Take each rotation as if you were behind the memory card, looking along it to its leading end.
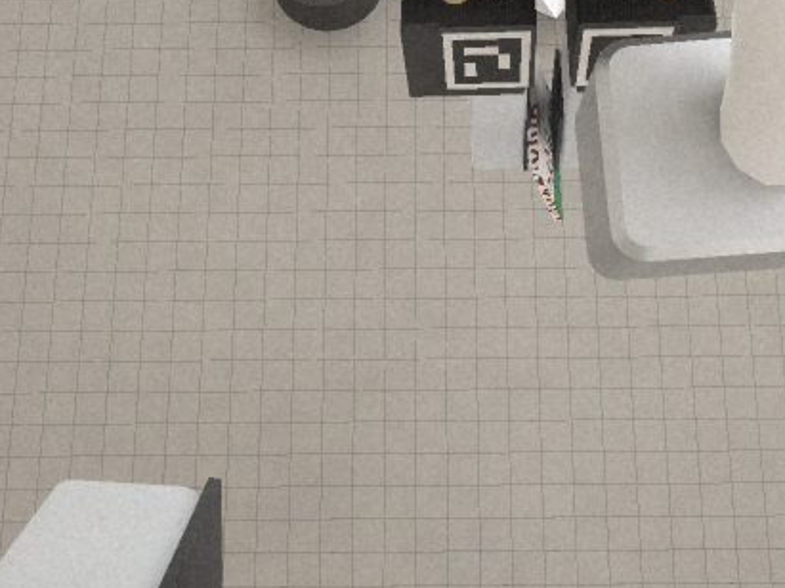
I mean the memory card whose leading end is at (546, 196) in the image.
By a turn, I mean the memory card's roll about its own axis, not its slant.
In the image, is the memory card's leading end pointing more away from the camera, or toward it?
toward
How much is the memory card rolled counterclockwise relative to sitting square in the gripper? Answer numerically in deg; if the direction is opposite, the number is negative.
-16
